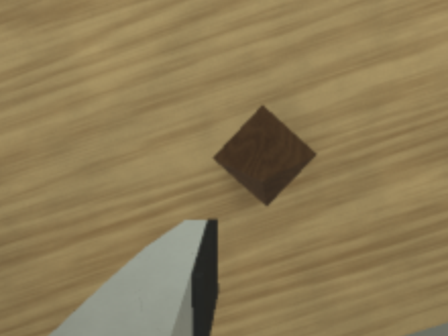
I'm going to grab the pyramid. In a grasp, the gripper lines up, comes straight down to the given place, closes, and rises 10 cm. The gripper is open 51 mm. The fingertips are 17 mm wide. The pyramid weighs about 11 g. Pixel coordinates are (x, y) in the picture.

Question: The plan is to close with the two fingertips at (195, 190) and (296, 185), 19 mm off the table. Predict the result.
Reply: It slips out of the fingers as they lift.
